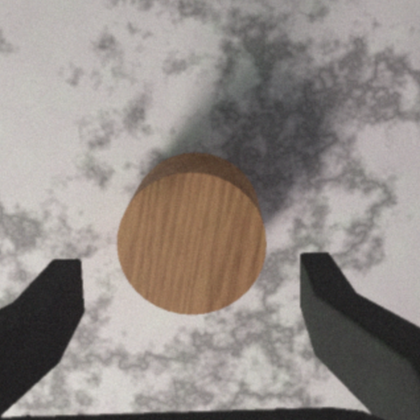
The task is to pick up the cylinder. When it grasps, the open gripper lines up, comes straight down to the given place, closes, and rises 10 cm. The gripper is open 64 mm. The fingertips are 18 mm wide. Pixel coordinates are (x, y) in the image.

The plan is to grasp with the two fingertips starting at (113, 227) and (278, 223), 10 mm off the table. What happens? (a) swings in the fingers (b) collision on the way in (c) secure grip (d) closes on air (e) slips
c
